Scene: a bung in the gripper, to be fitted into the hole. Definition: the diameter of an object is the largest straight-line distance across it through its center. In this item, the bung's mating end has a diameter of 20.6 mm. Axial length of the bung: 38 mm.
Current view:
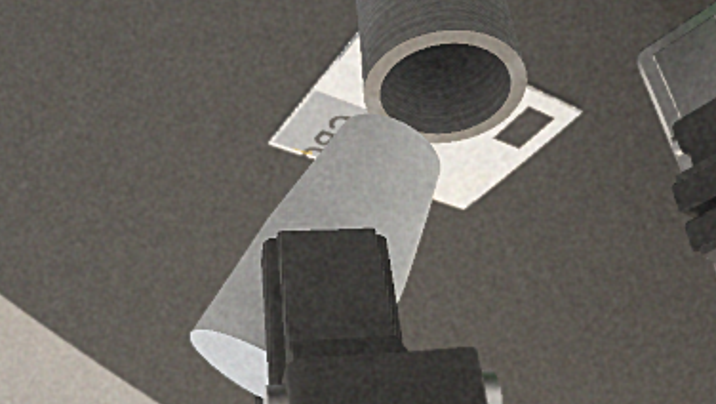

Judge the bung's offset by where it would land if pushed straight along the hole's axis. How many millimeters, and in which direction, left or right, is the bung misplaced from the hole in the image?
10 mm, left
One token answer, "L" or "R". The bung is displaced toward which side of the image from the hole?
L
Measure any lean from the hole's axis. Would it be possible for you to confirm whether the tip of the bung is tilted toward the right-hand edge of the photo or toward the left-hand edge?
It is tilted toward the right-hand edge.
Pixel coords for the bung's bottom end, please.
(389, 152)
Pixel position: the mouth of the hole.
(445, 91)
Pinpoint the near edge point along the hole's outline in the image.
(441, 44)
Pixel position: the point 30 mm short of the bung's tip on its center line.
(295, 326)
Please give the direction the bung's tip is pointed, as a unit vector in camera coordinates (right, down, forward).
[0.51, -0.72, 0.48]
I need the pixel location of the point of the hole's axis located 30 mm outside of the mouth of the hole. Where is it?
(469, 258)
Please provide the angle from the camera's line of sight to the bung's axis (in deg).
56 degrees
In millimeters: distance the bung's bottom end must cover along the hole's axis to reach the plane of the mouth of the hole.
13 mm
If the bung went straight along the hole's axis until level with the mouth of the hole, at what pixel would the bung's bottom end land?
(384, 87)
